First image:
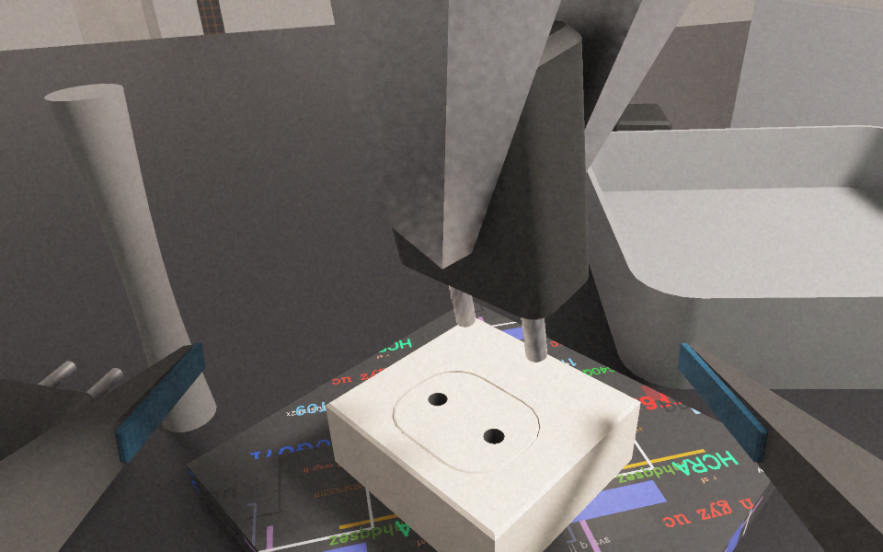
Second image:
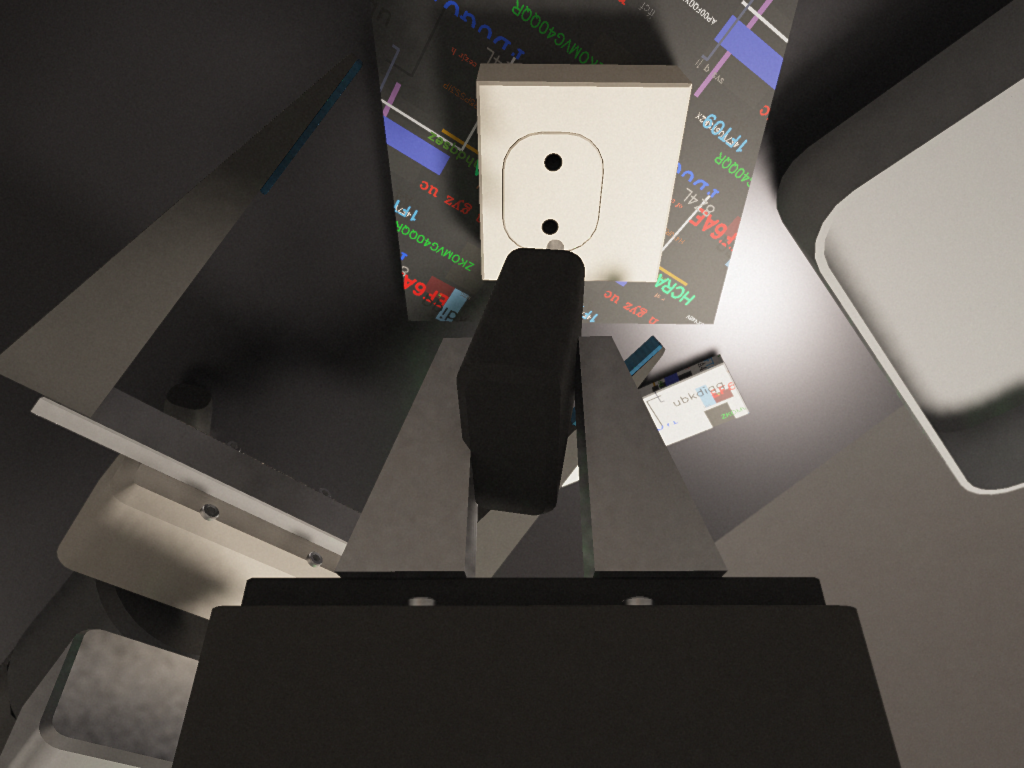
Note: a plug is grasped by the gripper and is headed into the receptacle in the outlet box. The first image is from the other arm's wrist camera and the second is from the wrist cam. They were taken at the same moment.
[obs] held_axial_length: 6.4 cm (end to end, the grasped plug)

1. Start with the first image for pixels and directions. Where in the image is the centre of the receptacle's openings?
(464, 417)
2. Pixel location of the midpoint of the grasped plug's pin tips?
(499, 338)
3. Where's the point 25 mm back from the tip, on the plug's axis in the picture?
(485, 241)
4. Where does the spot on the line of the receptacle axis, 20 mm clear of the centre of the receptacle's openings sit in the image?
(462, 351)
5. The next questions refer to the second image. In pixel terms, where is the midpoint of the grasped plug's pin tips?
(555, 280)
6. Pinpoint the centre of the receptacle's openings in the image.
(551, 195)
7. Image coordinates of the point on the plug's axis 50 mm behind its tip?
(521, 404)
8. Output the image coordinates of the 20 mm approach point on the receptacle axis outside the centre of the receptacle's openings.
(554, 226)
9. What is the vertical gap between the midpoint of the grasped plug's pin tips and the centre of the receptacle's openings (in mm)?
28.8 mm
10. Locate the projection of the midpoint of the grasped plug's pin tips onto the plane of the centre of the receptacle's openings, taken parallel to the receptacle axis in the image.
(551, 231)
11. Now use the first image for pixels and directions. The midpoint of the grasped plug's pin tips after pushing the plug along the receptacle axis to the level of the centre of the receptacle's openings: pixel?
(499, 438)
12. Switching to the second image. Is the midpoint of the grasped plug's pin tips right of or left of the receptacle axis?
left
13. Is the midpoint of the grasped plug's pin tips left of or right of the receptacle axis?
left
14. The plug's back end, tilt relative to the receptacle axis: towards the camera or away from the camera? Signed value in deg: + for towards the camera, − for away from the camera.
1
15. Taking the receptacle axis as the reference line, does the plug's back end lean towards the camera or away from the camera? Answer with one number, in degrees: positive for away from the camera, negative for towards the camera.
-1
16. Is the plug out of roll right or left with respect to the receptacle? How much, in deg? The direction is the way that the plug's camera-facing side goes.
left, 2 deg
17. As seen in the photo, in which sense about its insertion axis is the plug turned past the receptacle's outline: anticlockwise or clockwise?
anticlockwise
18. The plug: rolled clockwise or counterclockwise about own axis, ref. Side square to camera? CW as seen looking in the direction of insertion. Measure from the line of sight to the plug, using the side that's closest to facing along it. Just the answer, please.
counterclockwise
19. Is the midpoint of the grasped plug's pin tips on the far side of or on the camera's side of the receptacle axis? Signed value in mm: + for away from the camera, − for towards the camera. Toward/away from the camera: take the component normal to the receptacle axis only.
10.8
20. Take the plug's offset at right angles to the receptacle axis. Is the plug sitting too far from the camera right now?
Yes
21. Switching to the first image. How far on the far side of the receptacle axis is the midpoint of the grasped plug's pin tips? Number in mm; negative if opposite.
-7.1
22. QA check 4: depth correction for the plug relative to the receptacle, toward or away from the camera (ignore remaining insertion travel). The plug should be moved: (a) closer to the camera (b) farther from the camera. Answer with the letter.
b
